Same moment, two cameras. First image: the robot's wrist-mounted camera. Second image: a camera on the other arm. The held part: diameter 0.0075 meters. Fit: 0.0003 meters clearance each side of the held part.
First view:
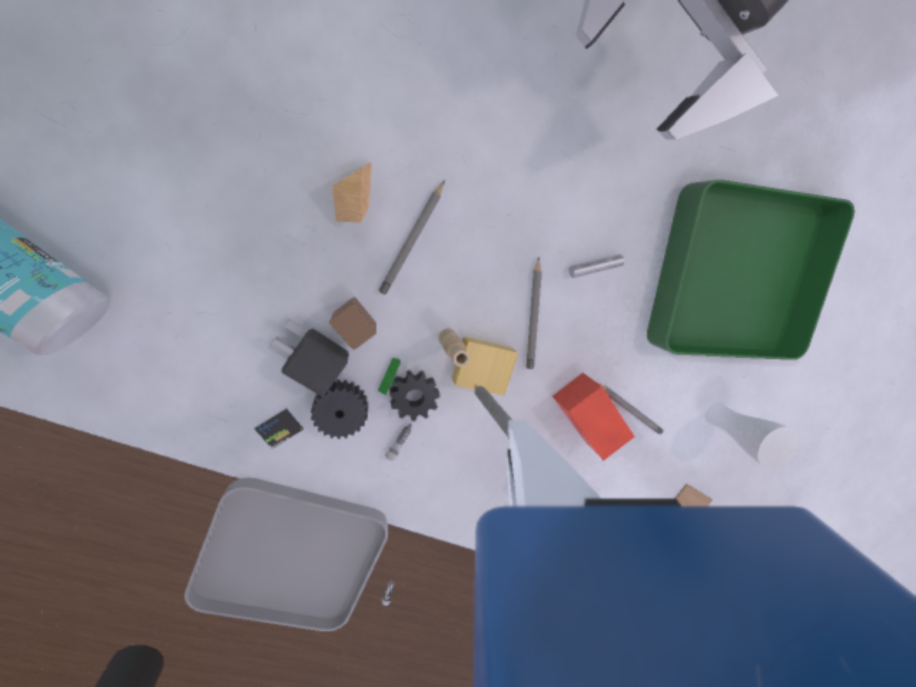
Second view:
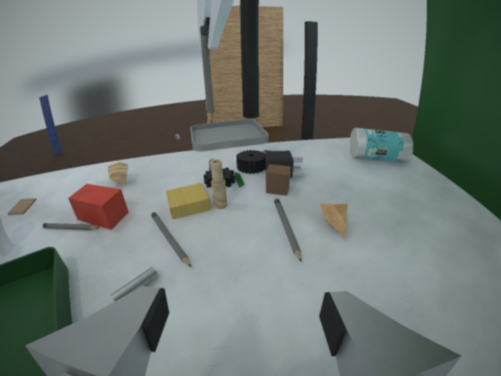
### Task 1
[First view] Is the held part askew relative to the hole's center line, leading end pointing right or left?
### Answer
left
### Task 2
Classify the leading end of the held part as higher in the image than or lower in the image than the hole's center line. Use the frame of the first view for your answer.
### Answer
lower
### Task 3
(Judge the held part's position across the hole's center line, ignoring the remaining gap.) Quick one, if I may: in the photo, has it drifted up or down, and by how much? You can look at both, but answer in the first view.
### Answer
Down, 3 mm
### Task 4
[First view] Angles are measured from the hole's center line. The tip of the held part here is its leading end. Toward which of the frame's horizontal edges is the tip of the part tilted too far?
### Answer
Toward the bottom edge
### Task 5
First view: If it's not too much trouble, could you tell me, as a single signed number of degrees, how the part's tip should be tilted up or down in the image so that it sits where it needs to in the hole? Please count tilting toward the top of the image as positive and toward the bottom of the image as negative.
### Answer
+2°
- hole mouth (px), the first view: [461, 358]
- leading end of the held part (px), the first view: [474, 384]
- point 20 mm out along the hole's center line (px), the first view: [467, 367]
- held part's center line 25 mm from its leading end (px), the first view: [486, 399]
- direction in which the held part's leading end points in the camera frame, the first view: [-0.24, -0.24, 0.94]
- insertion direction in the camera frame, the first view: [-0.20, -0.28, 0.94]
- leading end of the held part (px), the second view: [211, 122]
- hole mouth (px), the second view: [216, 161]
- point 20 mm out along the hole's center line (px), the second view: [214, 144]
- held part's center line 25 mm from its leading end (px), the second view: [209, 100]
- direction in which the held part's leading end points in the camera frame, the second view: [0.03, 0.83, 0.56]
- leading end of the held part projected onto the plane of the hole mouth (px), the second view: [215, 160]
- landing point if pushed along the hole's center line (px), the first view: [460, 362]
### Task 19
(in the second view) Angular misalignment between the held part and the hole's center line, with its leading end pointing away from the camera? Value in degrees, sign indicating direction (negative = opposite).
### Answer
3
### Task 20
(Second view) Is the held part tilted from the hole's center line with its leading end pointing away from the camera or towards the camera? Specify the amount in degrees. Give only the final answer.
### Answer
3° away
